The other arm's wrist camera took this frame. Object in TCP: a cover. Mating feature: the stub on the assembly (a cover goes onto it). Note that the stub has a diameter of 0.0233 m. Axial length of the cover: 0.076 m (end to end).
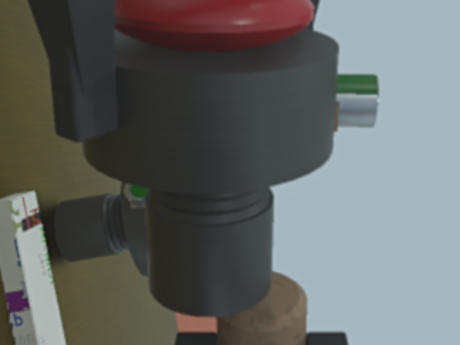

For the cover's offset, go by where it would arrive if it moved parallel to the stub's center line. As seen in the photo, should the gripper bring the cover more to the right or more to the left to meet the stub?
It should bring it more to the right.
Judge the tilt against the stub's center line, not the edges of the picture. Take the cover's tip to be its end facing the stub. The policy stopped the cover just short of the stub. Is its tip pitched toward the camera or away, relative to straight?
Its tip is pitched toward the camera.
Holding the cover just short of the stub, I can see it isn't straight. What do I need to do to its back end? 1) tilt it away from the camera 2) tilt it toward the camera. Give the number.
2
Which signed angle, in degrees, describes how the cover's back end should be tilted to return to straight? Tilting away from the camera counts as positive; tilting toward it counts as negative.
-5°
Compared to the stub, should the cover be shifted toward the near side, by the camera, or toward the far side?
Toward the near side, 3.5 mm.
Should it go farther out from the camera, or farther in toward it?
Farther in toward the camera, 3.5 mm.
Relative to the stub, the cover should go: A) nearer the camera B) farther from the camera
A
